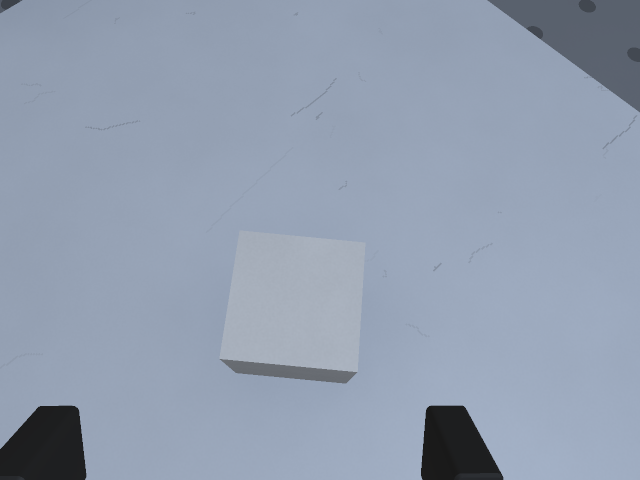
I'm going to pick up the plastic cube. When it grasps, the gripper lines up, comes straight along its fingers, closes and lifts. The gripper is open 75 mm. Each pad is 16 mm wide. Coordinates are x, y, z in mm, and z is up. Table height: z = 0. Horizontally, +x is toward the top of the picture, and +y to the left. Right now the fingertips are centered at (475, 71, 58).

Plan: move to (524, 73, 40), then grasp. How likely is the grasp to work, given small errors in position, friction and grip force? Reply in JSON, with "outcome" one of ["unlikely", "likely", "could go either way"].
{"outcome": "could go either way"}

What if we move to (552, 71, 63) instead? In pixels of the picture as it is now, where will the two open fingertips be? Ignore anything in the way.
(125, 129) and (406, 134)

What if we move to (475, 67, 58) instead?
(100, 442) and (439, 441)

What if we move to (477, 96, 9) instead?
(68, 431) and (309, 430)

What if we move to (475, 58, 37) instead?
(166, 440) and (452, 439)

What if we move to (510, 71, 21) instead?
(150, 318) and (388, 320)

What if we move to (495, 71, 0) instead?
(162, 376) and (380, 376)
